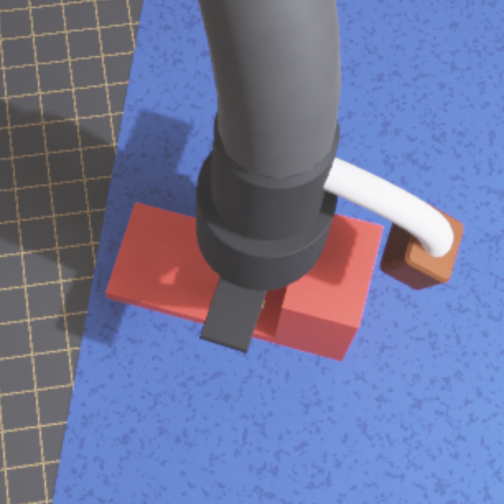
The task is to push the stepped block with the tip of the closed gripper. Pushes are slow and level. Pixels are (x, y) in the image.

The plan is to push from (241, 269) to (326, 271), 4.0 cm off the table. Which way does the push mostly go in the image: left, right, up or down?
right

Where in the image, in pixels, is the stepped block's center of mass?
(292, 282)

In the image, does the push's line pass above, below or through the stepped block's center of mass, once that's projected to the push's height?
Through it

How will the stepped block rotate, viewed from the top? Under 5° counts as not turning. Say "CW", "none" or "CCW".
none
